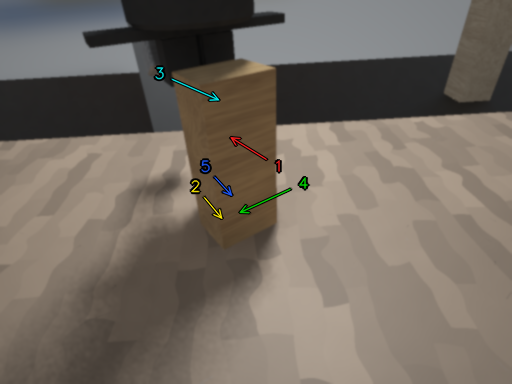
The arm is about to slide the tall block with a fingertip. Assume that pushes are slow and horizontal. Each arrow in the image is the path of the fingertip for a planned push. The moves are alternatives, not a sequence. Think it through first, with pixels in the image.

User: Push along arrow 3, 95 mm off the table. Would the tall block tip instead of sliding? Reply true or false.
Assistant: Center of mass: (232, 158)
Path: (171, 79) to (218, 99)
The push is 95 mm up, and the edge of the base is 20 mm past the center of mass.
Tipping takes table friction over about 0.2, and most tables have more.
Answer: true

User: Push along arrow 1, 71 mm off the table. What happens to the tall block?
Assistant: Center of mass: (232, 158)
Path: (266, 159) to (231, 137)
The push is 71 mm up, and the edge of the base is 17 mm past the center of mass.
Tipping takes table friction over about 0.2, and most tables have more.
Answer: It starts to tip over.
